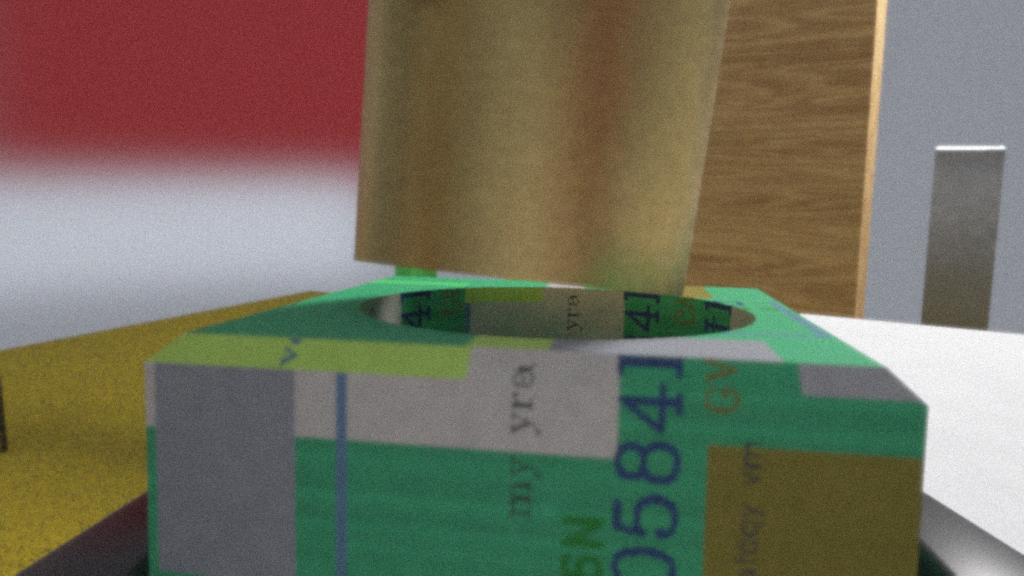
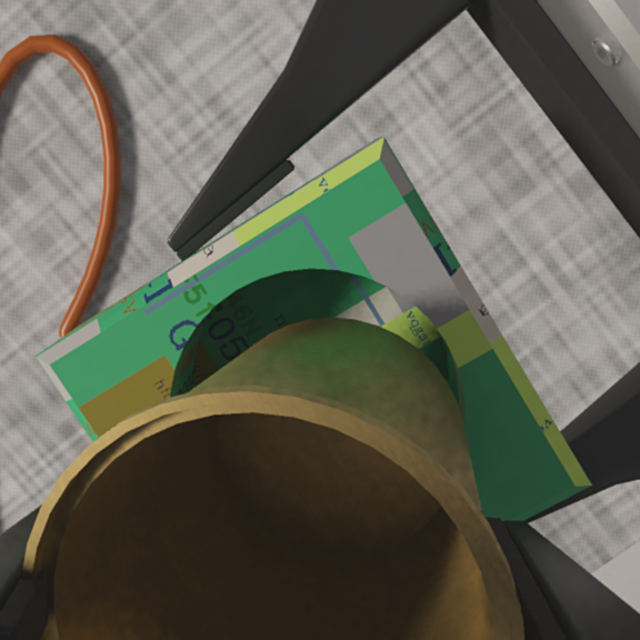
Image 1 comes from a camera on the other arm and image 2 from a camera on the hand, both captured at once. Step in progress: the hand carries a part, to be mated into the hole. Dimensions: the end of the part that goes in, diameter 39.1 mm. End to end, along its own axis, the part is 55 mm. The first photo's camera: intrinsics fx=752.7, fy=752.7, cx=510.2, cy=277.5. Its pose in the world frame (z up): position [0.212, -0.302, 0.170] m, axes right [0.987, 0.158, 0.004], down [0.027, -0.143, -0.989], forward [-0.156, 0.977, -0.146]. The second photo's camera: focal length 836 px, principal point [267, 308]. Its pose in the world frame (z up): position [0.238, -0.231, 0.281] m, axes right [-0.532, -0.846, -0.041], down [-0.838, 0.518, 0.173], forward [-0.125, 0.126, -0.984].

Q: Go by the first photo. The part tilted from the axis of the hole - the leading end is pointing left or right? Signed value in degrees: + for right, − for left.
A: -5

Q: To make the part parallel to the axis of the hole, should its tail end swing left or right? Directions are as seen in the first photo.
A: Left

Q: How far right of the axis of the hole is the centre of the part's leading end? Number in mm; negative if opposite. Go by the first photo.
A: -4.4

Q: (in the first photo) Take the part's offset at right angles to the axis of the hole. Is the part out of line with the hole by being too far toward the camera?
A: Yes

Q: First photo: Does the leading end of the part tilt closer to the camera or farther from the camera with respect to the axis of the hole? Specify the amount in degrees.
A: Closer, 5 deg
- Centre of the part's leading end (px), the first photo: [518, 277]
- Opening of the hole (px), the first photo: [554, 306]
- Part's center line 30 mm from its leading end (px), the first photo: [545, 29]
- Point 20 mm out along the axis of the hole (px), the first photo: [558, 140]
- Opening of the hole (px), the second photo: [315, 414]
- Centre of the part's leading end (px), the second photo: [335, 441]
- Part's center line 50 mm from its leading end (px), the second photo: [268, 611]
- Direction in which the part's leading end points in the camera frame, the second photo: [0.21, -0.18, 0.96]
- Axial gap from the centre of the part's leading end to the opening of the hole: 3.5 mm
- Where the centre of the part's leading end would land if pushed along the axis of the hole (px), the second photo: [335, 433]
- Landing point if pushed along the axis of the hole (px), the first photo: [517, 306]
